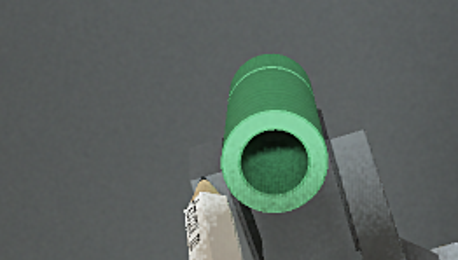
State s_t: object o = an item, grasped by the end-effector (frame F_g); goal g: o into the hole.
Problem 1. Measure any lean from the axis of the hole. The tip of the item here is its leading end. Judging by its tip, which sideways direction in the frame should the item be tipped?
Right
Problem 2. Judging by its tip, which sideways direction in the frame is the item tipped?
Left
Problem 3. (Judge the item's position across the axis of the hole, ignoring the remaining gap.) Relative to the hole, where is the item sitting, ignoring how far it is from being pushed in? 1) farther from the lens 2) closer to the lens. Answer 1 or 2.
1
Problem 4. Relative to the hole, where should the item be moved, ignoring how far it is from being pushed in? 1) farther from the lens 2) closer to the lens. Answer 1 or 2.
2
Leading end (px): (203, 178)
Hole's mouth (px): (274, 163)
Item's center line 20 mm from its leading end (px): (209, 214)
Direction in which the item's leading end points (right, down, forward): [-0.08, -0.42, 0.90]
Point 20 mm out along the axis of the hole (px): (276, 196)
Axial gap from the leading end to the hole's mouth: 1.6 mm
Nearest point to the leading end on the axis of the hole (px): (274, 165)
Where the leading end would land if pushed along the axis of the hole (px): (203, 175)
